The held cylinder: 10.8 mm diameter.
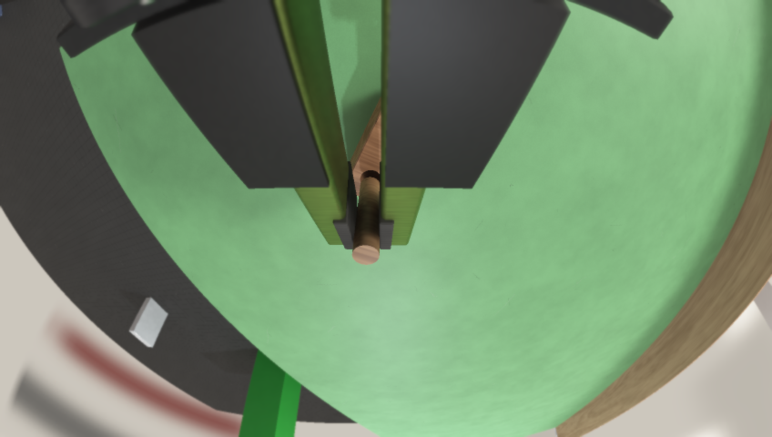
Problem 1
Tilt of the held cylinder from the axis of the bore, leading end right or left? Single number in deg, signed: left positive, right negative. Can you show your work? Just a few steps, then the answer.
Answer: Leading end at [370, 185]
50 mm back along its center line: [365, 251]
If it were straight, that would be at [365, 251]
The difference has a component of 0.0 px left
At about 2.51 px/mm, that's 0.0 / 2.51 = 0.0 mm
Its back end leans asin(0.0 / 50) = 0° that way
Answer: 0
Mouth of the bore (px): [370, 179]
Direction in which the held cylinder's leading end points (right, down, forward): [-0.01, -0.61, 0.79]
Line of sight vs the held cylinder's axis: 31°
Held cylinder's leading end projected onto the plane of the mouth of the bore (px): [370, 180]
